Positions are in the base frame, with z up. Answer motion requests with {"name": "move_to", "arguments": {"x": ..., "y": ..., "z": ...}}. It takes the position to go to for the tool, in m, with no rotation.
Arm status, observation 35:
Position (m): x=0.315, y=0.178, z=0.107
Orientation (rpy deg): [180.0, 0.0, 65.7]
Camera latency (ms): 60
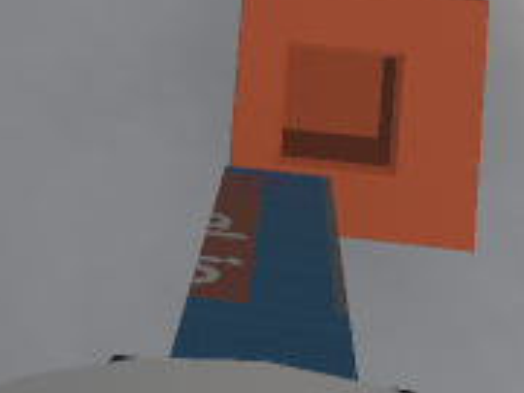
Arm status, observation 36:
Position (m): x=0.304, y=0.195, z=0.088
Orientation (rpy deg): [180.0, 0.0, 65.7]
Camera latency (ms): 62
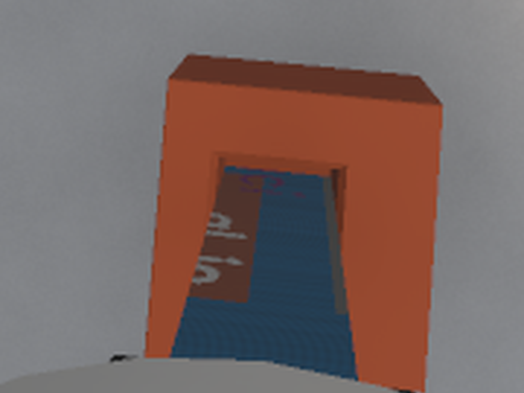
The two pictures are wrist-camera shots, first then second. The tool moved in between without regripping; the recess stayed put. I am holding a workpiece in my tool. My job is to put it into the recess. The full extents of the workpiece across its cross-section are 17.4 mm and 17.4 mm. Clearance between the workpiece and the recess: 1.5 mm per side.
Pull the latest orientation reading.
[180.0, 0.0, 65.7]
